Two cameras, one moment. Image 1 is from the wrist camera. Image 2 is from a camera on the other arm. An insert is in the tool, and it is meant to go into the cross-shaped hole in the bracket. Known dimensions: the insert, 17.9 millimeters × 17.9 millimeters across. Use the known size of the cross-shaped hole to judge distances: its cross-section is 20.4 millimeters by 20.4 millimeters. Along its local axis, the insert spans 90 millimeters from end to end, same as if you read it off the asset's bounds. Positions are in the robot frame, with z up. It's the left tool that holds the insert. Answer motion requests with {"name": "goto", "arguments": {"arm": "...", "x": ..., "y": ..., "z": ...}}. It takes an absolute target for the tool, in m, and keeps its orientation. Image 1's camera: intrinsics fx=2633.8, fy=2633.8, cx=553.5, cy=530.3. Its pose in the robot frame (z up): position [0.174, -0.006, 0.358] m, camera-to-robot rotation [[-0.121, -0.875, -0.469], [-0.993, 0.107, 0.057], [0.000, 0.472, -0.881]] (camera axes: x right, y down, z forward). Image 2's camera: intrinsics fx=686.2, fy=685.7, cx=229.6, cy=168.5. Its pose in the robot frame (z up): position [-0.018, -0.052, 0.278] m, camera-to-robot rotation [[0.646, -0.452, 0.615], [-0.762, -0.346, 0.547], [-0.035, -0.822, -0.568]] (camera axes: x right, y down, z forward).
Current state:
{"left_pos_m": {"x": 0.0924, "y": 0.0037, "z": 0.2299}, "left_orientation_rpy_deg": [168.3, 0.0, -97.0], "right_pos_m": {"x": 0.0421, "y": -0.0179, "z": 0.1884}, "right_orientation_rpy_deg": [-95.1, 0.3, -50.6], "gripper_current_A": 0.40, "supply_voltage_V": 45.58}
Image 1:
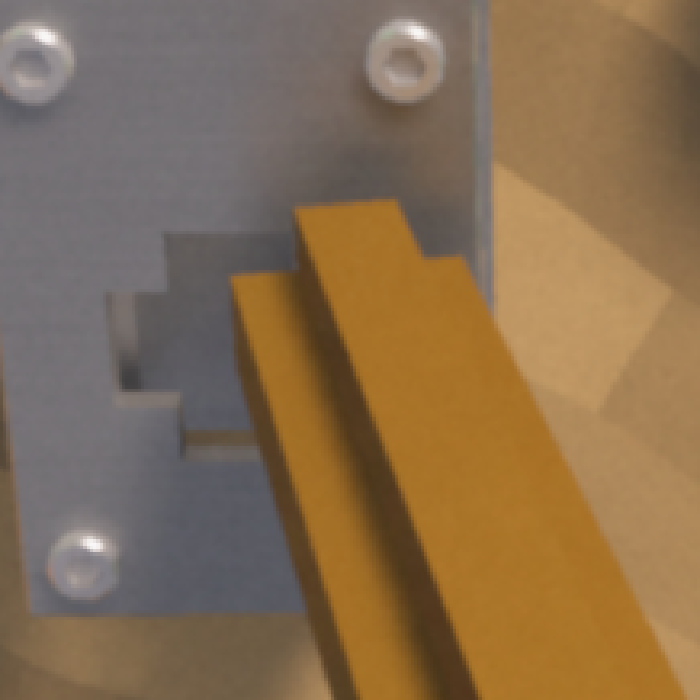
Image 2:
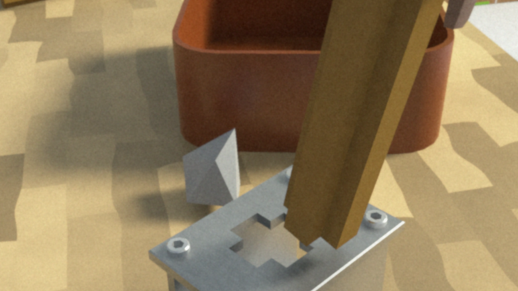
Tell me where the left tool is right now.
{"x": 0.0924, "y": 0.0037, "z": 0.2299}
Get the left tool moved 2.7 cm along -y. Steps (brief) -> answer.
Now at {"x": 0.0924, "y": 0.0037, "z": 0.2299}
Move by {"x": 0.0000, "y": -0.0270, "z": 0.0000}
x: 0.0924 + 0.0000 = 0.0924
y: 0.0037 - 0.0270 = -0.0233
z: 0.2299 + 0.0000 = 0.2299
Answer: {"name": "goto", "arguments": {"arm": "left", "x": 0.0924, "y": -0.0233, "z": 0.2299}}
